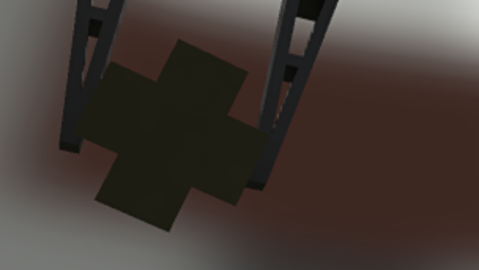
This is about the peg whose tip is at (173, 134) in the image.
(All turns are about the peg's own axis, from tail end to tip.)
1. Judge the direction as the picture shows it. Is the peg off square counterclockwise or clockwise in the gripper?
Clockwise
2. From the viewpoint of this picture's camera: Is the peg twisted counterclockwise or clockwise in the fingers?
Clockwise
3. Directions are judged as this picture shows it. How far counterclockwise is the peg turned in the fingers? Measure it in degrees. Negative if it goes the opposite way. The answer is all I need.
-12
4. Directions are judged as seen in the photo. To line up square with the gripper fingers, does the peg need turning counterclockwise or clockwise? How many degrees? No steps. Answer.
Counterclockwise, 12°
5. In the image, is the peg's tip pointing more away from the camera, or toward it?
Toward
